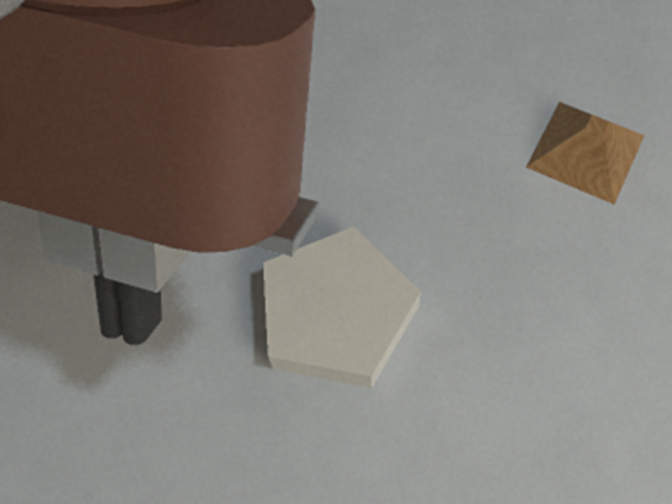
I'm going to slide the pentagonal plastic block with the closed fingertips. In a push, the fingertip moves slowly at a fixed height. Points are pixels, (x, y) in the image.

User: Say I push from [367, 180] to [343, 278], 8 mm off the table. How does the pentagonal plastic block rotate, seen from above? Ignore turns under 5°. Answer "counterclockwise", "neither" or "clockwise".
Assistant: neither
